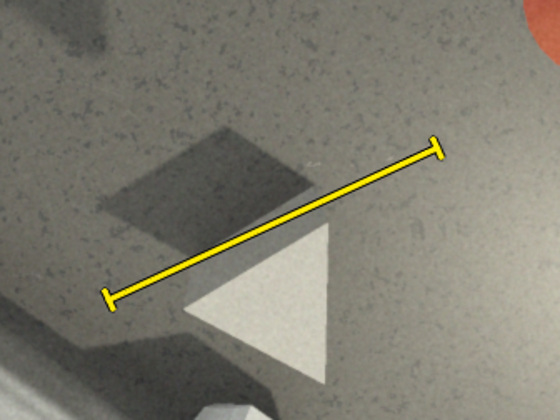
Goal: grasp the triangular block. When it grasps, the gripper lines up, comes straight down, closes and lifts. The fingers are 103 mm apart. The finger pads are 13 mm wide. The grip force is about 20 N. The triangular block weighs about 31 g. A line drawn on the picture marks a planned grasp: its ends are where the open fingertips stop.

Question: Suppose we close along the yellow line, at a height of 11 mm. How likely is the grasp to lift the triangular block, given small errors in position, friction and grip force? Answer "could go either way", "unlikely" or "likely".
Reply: likely
